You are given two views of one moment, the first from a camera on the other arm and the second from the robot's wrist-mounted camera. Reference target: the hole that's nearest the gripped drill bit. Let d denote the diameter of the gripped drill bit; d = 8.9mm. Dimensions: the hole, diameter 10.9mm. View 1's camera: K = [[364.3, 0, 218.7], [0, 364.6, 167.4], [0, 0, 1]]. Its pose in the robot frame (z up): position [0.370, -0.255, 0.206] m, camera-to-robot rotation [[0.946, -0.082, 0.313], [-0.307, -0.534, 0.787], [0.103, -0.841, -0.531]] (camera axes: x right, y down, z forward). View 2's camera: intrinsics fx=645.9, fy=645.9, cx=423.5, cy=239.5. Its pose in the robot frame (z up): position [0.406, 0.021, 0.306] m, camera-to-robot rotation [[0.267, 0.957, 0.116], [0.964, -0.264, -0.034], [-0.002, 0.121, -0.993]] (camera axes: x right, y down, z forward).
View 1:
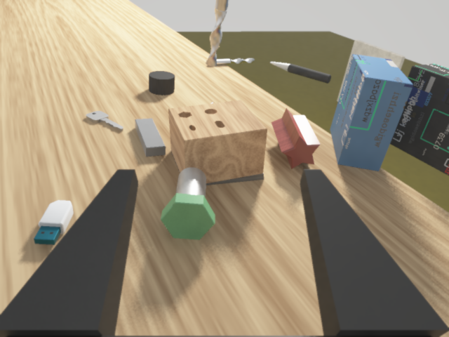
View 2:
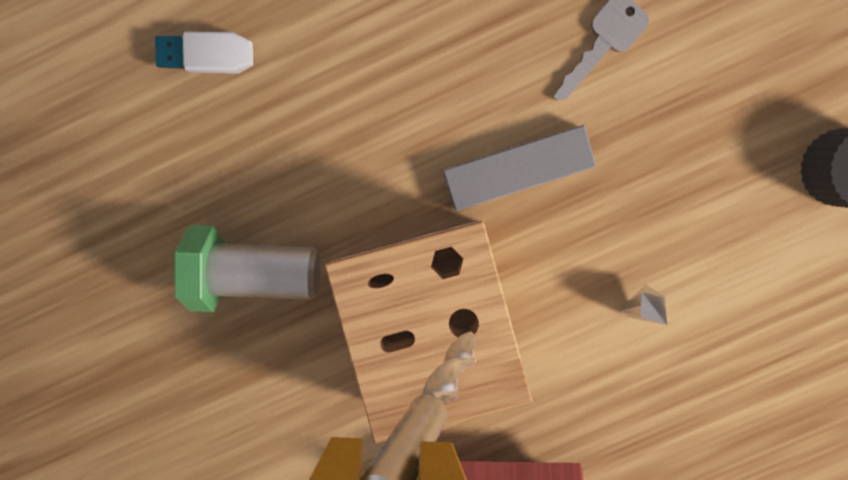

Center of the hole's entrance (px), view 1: (210, 111)
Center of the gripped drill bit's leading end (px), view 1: (210, 64)
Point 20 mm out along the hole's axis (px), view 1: (210, 89)
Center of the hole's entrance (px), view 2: (463, 323)
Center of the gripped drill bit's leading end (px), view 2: (468, 345)
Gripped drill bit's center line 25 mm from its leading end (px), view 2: (449, 378)
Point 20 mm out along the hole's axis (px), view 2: (465, 333)
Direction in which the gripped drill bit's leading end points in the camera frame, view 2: [0.26, -0.18, 0.95]
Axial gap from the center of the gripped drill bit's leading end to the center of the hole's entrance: 40.5 mm
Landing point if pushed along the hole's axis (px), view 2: (463, 323)
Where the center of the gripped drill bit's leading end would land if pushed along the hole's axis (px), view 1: (210, 111)
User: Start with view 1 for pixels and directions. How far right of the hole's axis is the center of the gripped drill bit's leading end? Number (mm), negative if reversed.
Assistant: 0.0
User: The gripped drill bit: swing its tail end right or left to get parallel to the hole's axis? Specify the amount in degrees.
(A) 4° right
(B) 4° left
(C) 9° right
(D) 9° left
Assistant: D
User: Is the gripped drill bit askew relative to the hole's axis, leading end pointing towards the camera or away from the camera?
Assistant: Away
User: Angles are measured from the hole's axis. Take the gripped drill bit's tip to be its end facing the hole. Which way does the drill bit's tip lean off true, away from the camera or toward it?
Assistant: Away
